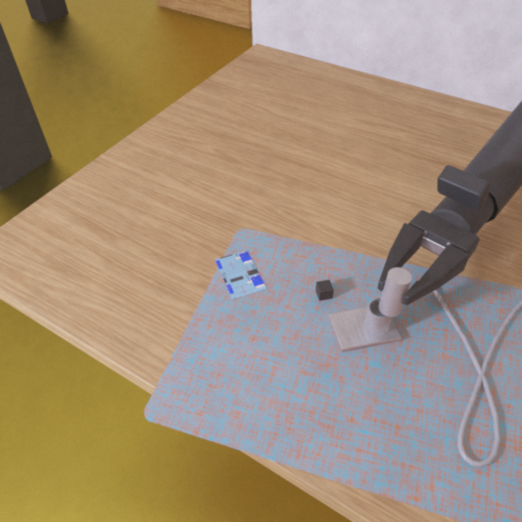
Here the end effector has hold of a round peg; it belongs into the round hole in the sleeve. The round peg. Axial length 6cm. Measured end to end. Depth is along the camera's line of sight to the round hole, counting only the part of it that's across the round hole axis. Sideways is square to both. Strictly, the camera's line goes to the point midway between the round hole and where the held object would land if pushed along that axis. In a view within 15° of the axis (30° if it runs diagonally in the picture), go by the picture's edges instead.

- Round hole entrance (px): [381, 307]
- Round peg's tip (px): [389, 308]
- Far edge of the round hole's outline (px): [383, 299]
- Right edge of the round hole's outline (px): [392, 310]
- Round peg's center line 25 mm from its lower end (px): [393, 295]
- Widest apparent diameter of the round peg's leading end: 23 px
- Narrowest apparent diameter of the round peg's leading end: 16 px
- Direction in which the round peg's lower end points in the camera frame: [-0.03, 0.72, 0.69]
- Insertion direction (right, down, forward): [0.02, 0.68, 0.74]
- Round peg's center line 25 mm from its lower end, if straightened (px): [393, 296]
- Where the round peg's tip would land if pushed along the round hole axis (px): [389, 309]

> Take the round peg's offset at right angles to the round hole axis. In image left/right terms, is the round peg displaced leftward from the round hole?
No

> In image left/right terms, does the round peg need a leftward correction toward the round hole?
Yes

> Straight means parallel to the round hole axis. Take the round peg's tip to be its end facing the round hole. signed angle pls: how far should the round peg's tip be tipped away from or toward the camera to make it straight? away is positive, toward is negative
+4°
